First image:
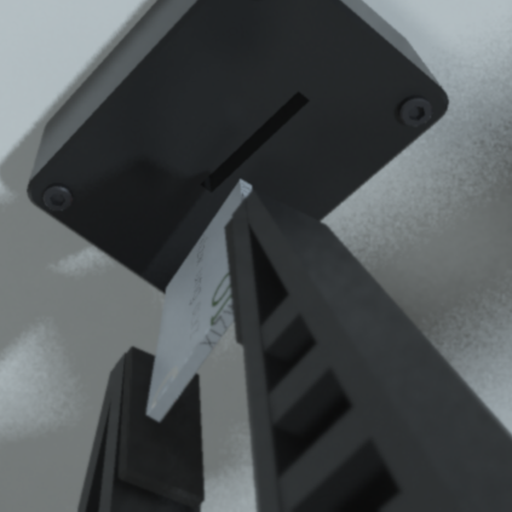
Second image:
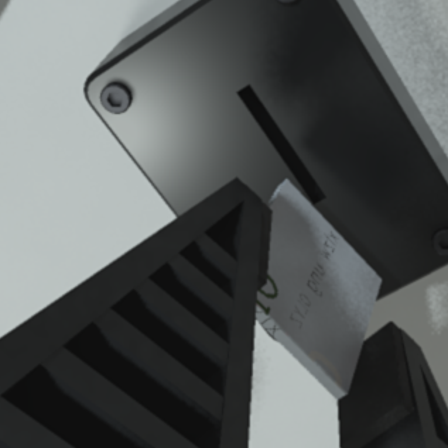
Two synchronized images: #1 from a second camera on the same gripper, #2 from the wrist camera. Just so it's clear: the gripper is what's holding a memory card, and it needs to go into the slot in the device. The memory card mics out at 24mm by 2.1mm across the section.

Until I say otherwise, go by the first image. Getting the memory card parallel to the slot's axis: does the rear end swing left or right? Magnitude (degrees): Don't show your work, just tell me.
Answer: right, 3°
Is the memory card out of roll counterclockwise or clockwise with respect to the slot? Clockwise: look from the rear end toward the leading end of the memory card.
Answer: counterclockwise
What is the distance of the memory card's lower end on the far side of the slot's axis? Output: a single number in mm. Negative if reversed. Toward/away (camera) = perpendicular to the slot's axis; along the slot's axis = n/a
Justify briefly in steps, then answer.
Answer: The first image: leading end at (207, 237), slot at (253, 143)
The second image: leading end at (331, 233), slot at (282, 146)
Let g be the gap along the axis, d the offset away from the first image's camera, and s the offset to the right in the first image
s ≈ -9.8 mm
In the first image it looks 14.0 mm out along the axis: 0.51 g + 0.86 d + 0.06 s = 14.0
In the second image it looks 10.7 mm across the axis (right is positive): 1.0 d - 0.04 s = 10.7
Solving: g = 11.2 mm, d = 10.3 mm
Answer: 10.3
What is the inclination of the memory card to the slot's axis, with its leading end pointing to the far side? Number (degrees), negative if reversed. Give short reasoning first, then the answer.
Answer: Leading end at (207, 237)
30 mm back along its center line: (200, 345)
If it were straight, that would be at (219, 377)
The difference has a component of 30.4 px to the near side
At about 5.71 px/mm, that's 30.4 / 5.71 = 5.3 mm
Its rear end leans asin(5.3 / 30) = 10° that way, so its leading end points to the far side
Answer: 10
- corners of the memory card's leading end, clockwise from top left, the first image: (240, 178), (251, 185), (177, 293), (166, 287)
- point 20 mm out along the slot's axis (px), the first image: (267, 211)
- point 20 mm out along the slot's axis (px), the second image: (274, 193)
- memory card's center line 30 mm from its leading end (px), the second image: (288, 332)
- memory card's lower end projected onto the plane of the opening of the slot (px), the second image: (332, 205)
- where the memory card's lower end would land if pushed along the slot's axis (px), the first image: (204, 199)
